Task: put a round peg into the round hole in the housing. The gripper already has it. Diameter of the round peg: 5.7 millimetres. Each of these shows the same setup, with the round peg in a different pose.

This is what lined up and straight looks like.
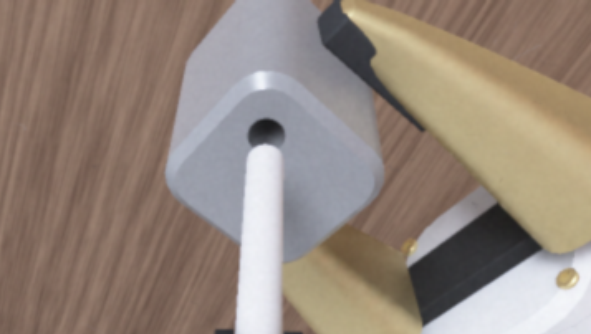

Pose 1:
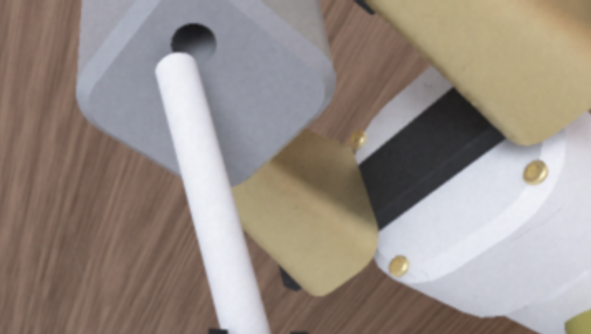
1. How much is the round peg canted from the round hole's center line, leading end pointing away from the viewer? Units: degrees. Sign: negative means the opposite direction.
-14
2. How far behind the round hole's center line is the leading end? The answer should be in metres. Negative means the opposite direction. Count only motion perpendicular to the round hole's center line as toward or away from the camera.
0.0023
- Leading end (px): [175, 64]
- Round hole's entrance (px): [193, 44]

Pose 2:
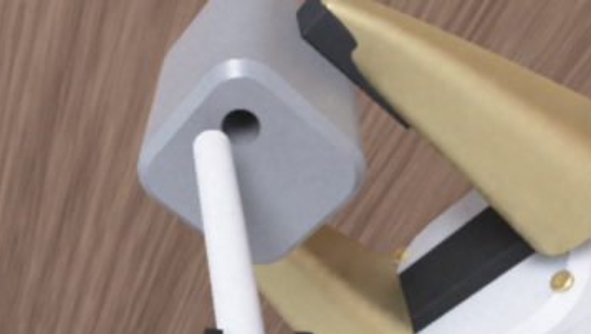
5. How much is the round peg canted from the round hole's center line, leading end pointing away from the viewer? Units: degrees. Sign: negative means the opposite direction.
-4
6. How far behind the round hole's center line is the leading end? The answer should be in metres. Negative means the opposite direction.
0.0016
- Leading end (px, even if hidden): [211, 143]
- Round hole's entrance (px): [240, 127]

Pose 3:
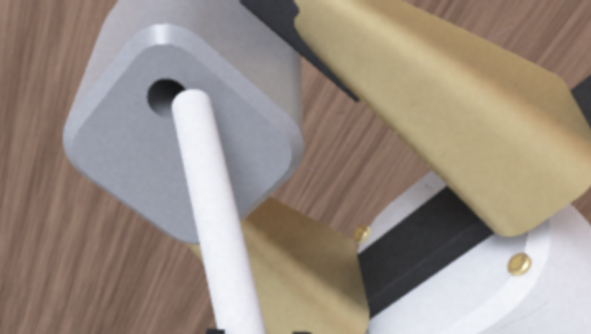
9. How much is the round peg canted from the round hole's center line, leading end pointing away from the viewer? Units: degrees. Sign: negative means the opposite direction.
-11
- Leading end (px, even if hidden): [190, 102]
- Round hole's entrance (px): [167, 98]

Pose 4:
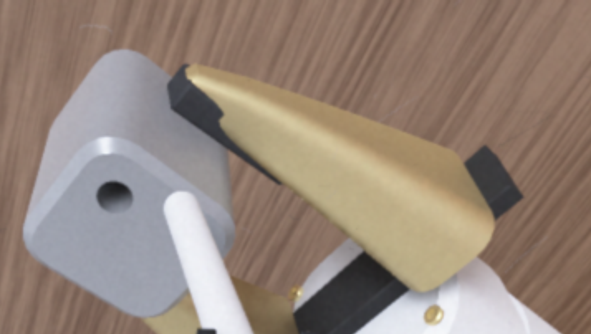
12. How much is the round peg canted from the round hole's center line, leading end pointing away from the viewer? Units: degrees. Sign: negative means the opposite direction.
8
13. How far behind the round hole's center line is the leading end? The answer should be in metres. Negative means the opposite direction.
-0.0028
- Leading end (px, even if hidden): [180, 206]
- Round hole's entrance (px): [114, 197]

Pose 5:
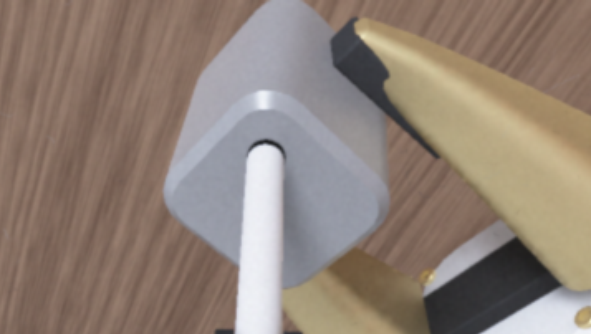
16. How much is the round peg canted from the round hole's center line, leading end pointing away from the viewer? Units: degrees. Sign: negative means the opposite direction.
-1
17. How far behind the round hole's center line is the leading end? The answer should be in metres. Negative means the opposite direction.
0.0001
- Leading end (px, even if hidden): [265, 158]
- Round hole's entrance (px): [266, 157]
